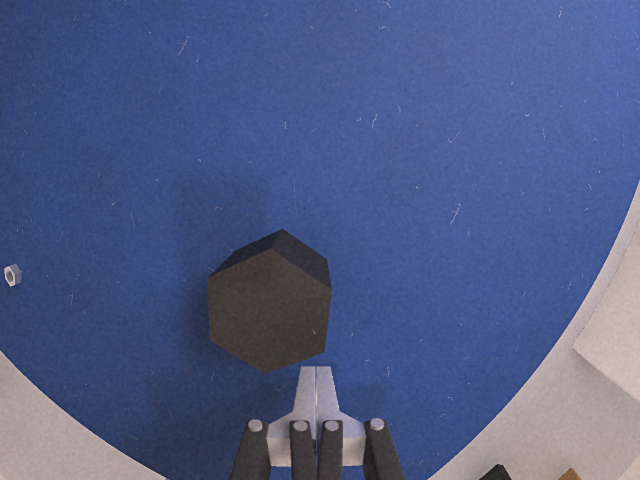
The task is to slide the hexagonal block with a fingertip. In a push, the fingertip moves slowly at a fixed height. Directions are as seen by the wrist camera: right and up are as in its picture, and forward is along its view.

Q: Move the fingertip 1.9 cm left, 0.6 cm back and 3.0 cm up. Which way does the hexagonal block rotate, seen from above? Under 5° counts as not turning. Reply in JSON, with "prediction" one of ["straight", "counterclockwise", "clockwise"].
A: {"prediction": "clockwise"}
